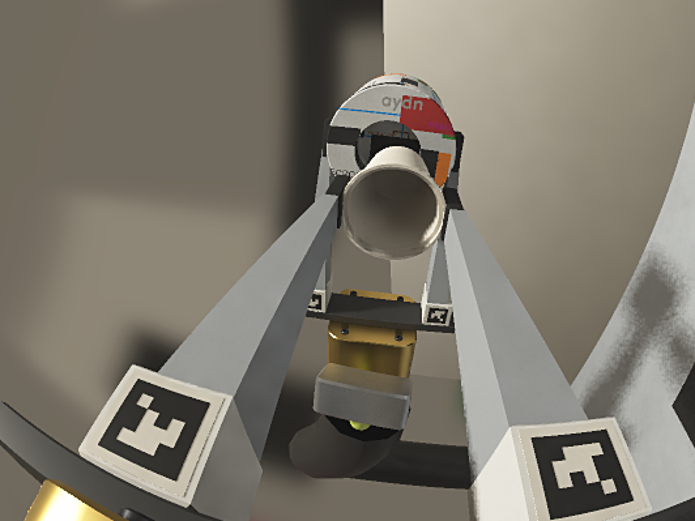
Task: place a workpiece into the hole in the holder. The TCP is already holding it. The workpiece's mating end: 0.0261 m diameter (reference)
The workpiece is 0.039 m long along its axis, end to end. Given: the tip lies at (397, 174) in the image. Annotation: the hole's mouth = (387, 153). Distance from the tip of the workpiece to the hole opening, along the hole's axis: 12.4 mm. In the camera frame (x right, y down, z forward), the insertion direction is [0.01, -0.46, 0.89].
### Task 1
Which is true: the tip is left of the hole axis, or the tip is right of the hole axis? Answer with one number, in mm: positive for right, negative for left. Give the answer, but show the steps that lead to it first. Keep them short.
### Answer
Tip at (397, 174), hole at (387, 153)
Gap along the axis ≈ 12.4 mm
Pushed straight in, it lands at (398, 165)
Its miss has a component of 13.0 px right
Scale that way ≈ 2.12 px/mm
Offset = 13.0 / 2.12 = 6.1 mm
So: 6.1
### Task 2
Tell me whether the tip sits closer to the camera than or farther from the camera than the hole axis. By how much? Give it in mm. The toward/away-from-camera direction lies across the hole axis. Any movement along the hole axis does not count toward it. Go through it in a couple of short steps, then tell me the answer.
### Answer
Tip at (397, 174), hole at (387, 153)
Gap along the axis ≈ 12.4 mm
Pushed straight in, it lands at (398, 165)
Its miss has a component of 10.1 px farther from the camera
Scale that way ≈ 2.01 px/mm
Offset = 10.1 / 2.01 = 5.0 mm
So: Farther, 5.0 mm
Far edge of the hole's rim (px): (382, 183)
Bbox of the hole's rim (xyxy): [354, 120, 421, 184]
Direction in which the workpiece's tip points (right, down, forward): [0.01, -0.46, 0.89]
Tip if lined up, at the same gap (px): (385, 161)
